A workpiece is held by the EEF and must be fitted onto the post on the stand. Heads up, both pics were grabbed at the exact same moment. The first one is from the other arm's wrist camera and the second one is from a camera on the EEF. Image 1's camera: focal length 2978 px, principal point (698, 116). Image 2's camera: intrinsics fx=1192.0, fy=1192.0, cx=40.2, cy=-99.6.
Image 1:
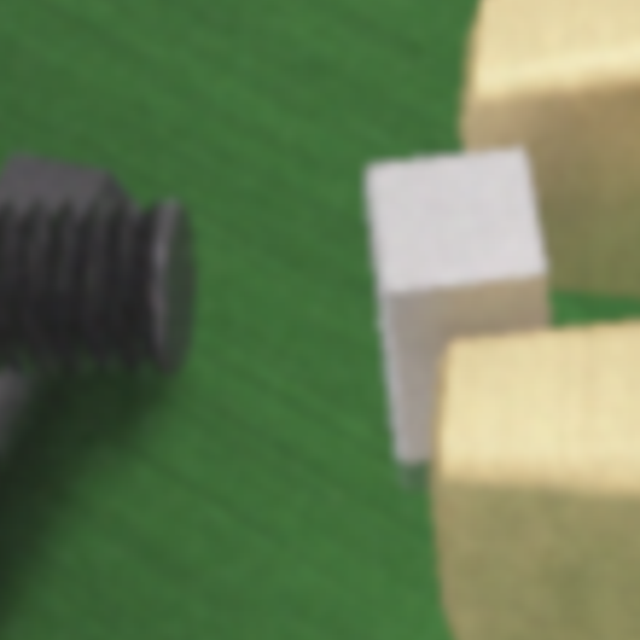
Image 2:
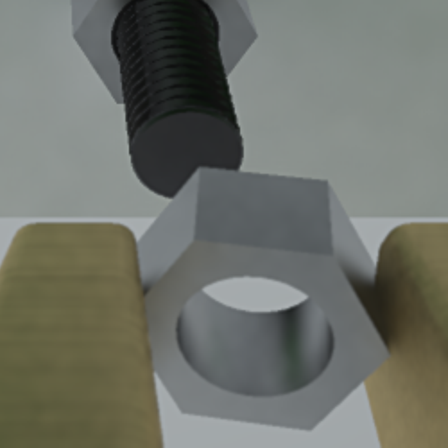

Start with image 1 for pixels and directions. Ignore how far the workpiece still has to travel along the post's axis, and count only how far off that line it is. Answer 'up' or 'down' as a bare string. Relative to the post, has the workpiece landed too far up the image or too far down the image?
down
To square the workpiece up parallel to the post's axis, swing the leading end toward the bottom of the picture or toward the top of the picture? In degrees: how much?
7° up
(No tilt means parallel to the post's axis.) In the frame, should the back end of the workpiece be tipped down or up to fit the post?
down
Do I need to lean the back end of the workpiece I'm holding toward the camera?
Yes.
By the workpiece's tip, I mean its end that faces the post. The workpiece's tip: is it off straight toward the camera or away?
Toward, by 7°.
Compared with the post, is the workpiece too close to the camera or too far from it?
Too close
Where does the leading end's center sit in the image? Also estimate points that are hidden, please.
(383, 332)
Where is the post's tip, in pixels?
(181, 287)
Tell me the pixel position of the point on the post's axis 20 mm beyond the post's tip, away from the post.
(636, 289)
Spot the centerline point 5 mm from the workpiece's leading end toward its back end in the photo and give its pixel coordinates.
(498, 318)
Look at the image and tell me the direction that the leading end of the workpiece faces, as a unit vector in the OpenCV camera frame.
[-0.99, 0.11, -0.12]
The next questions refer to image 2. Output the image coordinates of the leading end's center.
(255, 256)
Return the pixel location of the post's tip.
(187, 156)
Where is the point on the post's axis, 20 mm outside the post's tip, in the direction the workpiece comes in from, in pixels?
(230, 389)
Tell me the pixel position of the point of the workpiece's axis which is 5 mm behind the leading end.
(254, 315)
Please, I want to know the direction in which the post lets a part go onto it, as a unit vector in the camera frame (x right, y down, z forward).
[0.00, -0.42, 0.91]
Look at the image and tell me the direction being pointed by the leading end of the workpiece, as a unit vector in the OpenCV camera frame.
[0.17, -0.41, 0.90]
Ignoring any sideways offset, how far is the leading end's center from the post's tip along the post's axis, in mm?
9.2 mm
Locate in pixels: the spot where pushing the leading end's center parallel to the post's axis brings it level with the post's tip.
(233, 163)
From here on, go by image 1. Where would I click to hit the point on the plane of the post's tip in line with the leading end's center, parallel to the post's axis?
(170, 331)
